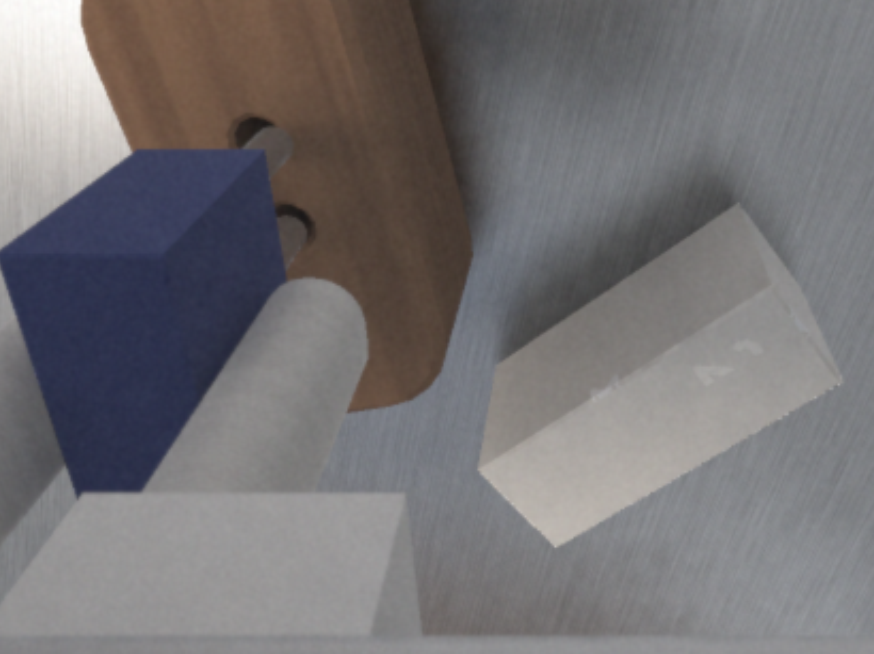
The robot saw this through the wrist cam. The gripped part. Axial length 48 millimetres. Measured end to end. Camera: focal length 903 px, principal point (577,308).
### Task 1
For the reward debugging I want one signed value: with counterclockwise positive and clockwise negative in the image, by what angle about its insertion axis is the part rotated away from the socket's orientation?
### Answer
-10.7°
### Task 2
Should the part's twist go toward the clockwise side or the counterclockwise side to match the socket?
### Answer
counterclockwise
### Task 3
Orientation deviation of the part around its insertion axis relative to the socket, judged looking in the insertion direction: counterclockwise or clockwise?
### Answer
clockwise
